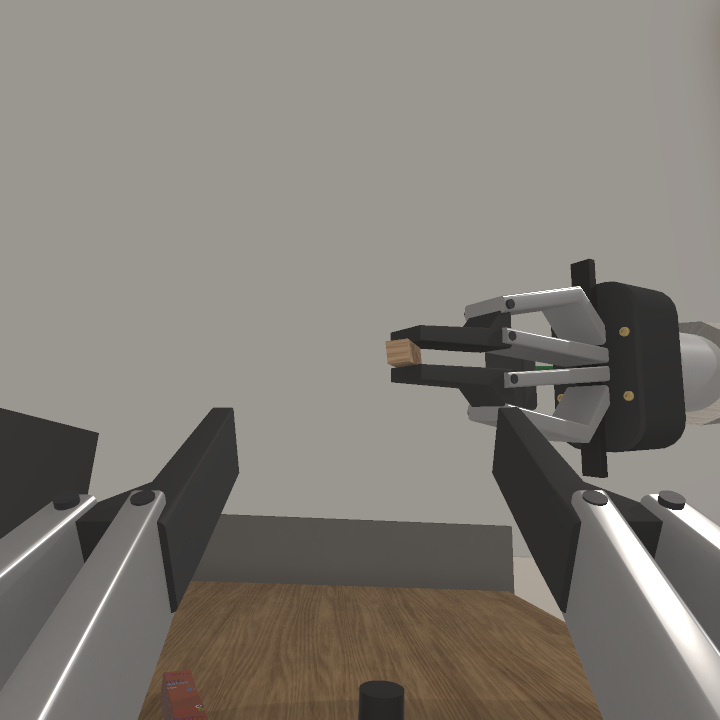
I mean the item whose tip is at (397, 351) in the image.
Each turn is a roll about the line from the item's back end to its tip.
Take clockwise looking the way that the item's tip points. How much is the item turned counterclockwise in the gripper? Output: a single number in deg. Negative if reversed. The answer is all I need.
-4

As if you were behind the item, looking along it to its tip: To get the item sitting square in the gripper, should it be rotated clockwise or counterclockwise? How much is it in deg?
counterclockwise, 4 deg

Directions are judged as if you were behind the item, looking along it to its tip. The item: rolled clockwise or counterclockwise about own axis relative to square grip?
clockwise

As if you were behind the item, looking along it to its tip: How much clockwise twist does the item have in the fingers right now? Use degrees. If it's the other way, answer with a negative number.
4
